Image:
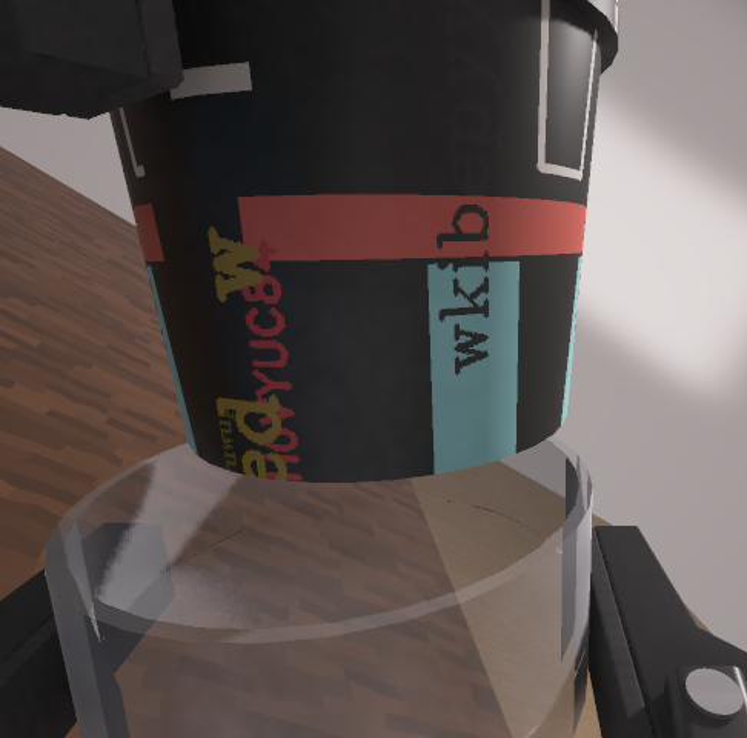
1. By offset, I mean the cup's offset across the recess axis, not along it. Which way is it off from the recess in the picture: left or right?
Right
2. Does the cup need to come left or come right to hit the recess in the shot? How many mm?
Left, 5.0 mm
